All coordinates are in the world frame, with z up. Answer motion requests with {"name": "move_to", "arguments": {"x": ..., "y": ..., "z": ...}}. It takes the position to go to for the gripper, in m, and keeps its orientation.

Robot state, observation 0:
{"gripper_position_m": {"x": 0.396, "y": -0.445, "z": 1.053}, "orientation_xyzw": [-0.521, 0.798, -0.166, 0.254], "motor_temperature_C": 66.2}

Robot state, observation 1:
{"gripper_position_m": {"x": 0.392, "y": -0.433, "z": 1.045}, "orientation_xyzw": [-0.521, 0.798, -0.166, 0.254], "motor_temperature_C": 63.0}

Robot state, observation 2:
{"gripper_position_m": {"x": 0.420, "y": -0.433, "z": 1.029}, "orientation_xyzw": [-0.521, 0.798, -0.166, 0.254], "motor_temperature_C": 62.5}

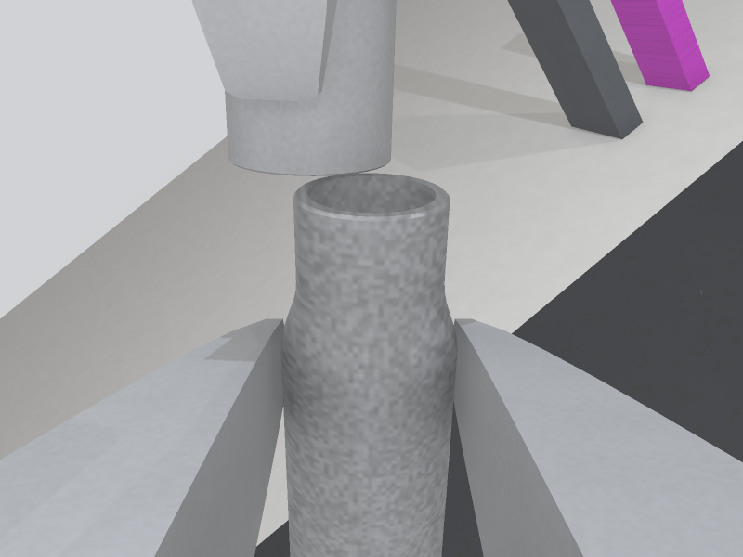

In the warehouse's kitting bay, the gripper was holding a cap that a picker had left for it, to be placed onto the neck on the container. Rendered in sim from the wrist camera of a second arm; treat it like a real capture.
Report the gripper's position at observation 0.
{"x": 0.396, "y": -0.445, "z": 1.053}
